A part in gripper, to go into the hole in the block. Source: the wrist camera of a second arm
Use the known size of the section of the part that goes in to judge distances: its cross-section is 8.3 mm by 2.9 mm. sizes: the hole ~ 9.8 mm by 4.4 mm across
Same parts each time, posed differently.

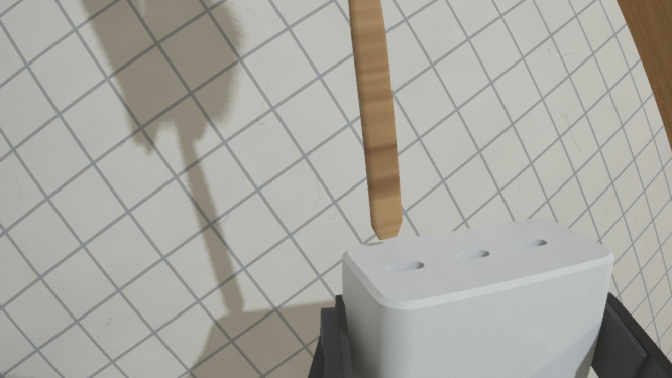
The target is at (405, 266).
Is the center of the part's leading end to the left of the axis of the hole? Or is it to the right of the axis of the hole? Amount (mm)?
left, 4 mm
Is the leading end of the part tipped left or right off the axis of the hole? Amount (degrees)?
right, 5 degrees
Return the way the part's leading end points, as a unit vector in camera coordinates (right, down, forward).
[0.14, 0.94, 0.33]

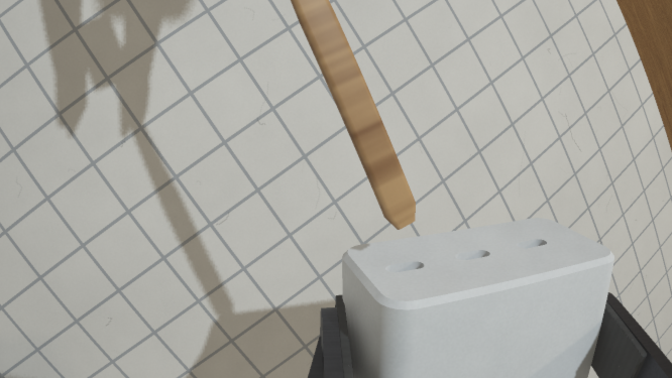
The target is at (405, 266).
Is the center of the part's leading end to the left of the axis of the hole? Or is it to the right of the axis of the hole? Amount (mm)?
0 mm
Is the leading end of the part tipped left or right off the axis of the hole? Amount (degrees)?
right, 22 degrees
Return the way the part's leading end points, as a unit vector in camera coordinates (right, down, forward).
[0.41, 0.90, 0.16]

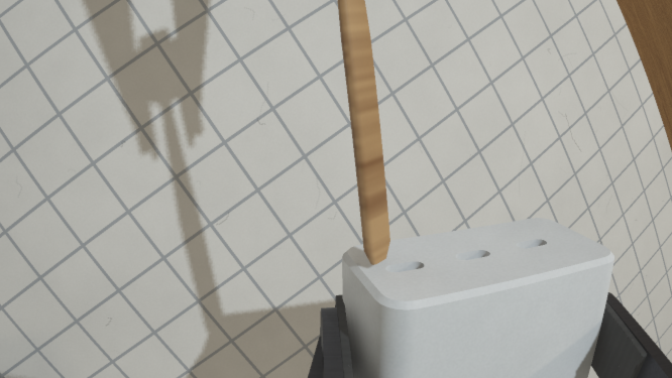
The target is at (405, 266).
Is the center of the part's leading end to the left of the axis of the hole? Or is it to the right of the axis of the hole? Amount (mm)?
left, 6 mm
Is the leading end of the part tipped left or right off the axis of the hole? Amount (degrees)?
right, 5 degrees
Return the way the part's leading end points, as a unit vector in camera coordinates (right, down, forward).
[0.13, 0.96, 0.23]

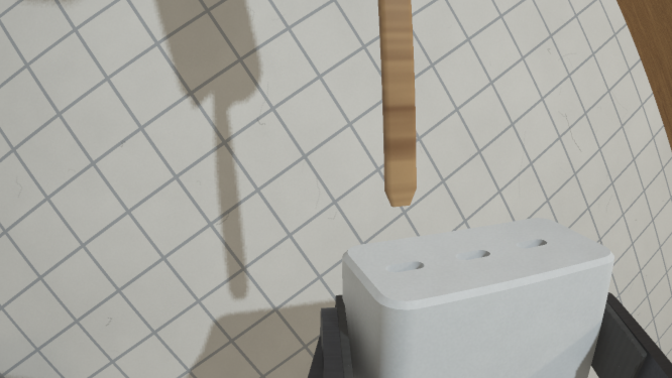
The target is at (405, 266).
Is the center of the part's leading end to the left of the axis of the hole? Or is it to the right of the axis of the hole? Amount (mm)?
left, 2 mm
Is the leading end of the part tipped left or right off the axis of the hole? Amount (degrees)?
right, 1 degree
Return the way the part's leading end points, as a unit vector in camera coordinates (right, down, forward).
[0.05, 0.98, 0.18]

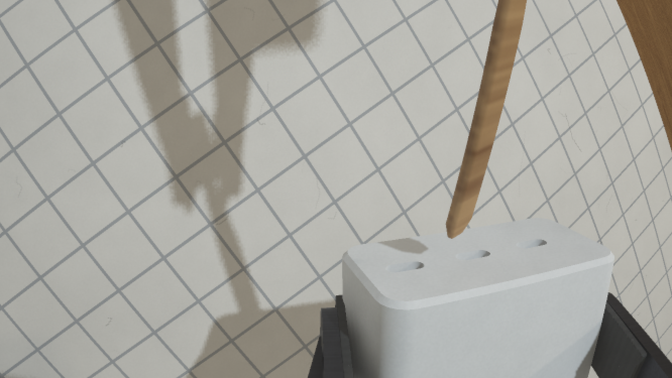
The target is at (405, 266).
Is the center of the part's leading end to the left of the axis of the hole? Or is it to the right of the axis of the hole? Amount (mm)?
right, 12 mm
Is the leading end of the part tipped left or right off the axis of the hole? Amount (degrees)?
left, 9 degrees
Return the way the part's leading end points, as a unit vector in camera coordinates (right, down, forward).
[-0.05, 0.83, 0.56]
